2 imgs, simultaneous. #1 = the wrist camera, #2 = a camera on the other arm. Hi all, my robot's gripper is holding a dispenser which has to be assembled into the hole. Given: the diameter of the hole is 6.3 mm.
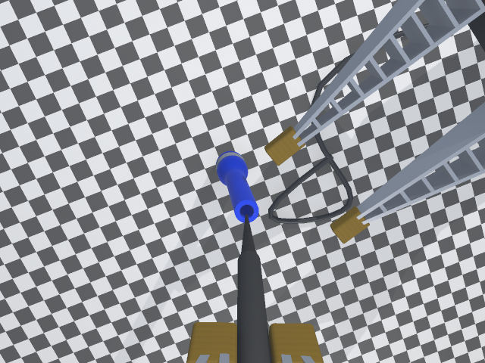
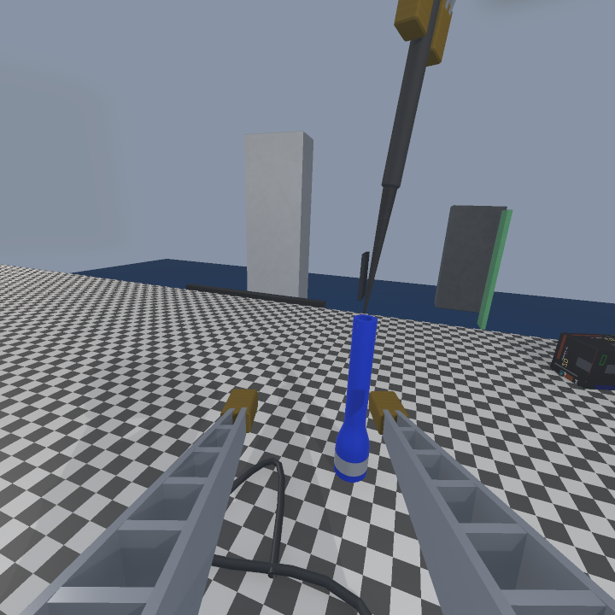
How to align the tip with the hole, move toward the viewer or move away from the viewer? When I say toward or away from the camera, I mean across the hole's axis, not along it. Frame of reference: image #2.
Toward

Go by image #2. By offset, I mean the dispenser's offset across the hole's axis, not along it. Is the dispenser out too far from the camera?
Yes

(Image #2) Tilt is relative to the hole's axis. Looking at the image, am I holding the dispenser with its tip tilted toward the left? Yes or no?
Yes

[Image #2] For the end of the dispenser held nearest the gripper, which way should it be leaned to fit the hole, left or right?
left

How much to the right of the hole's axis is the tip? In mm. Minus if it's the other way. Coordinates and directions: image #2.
-0.9

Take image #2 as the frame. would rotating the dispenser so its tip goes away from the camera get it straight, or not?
yes

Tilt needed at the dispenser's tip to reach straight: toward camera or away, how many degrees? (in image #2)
Away, 4°

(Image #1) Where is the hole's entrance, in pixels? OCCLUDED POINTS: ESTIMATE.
[246, 211]

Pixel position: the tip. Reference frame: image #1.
[246, 215]

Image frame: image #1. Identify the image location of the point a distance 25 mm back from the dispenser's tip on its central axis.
[247, 233]

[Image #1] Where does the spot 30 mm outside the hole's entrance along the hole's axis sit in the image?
[255, 237]

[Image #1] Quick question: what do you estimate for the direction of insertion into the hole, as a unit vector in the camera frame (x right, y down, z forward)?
[-0.11, -0.27, 0.96]

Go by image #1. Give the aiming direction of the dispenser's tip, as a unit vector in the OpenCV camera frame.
[-0.01, -0.21, 0.98]

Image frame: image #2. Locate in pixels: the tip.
[364, 313]

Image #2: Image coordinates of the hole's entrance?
[365, 318]

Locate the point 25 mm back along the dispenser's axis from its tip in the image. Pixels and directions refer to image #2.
[375, 258]

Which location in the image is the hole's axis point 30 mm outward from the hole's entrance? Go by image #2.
[372, 251]

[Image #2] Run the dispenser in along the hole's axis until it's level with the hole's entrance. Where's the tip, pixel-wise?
[363, 317]

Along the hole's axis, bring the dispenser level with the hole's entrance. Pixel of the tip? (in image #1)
[246, 213]

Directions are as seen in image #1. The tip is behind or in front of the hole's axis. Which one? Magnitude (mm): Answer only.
1.0 mm behind

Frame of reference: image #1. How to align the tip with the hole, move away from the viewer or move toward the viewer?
Toward

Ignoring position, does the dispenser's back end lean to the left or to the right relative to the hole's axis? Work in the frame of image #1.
Left

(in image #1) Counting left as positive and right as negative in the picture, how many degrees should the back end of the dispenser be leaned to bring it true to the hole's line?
-4°
